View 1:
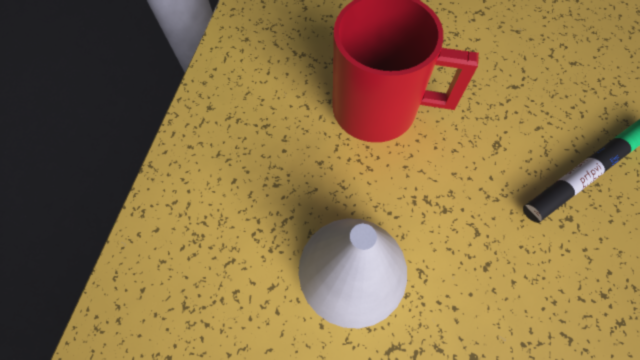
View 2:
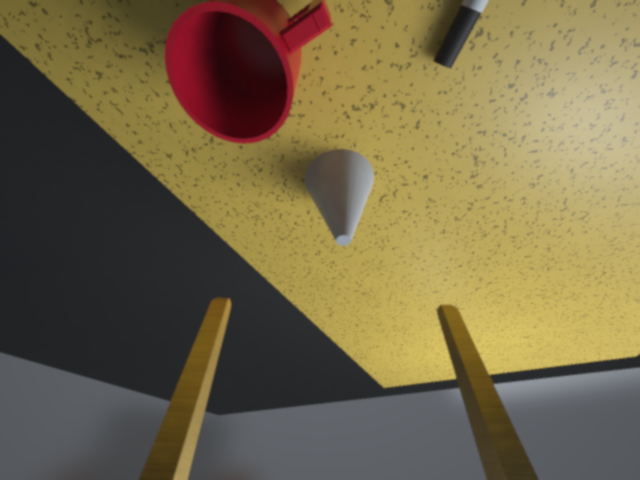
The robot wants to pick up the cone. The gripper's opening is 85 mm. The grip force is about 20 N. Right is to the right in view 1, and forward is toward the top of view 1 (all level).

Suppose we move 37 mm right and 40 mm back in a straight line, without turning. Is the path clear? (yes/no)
yes
